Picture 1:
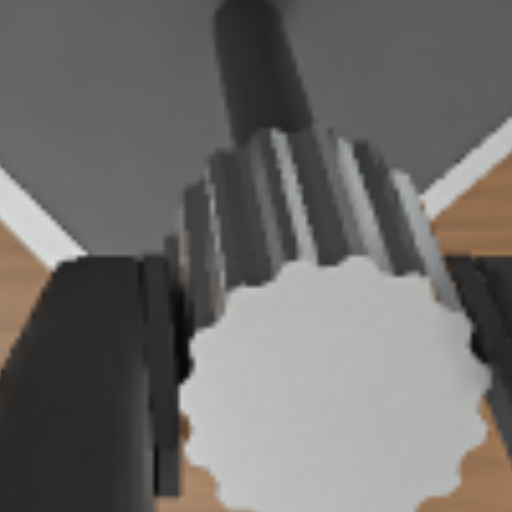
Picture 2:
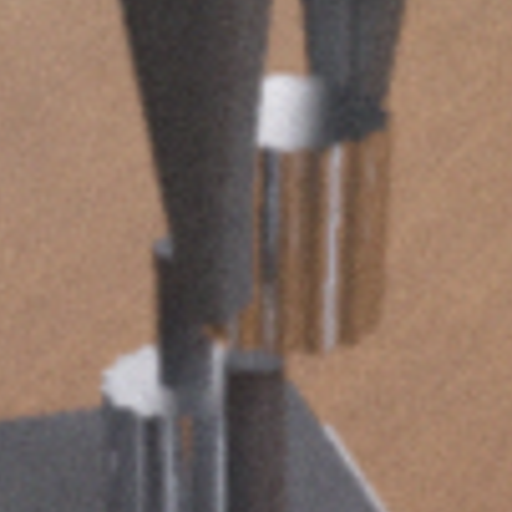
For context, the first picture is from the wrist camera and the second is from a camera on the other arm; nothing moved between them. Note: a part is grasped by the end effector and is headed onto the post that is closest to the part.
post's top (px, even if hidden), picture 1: (285, 176)
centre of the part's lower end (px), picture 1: (297, 249)
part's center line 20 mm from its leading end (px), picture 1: (328, 376)
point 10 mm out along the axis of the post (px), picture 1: (297, 224)
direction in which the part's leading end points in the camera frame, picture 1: [0.00, -0.22, 0.97]
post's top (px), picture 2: (253, 355)
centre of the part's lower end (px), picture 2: (286, 312)
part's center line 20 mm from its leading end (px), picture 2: (292, 140)
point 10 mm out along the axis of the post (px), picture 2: (252, 273)
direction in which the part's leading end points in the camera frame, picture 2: [-0.08, 0.87, 0.48]
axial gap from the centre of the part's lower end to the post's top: 6 mm
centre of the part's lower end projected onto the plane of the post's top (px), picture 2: (286, 360)
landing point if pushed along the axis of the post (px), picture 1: (290, 220)

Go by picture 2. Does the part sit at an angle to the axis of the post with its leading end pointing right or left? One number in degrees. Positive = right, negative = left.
-2

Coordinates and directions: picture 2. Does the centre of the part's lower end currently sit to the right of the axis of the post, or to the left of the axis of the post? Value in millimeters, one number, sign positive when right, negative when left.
+4

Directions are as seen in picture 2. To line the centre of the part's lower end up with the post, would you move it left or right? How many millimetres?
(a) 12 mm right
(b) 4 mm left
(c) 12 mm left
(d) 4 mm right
b

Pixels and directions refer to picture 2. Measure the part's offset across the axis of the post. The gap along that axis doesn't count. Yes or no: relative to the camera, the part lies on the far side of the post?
No

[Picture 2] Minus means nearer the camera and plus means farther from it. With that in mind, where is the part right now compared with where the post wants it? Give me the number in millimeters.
-1 mm
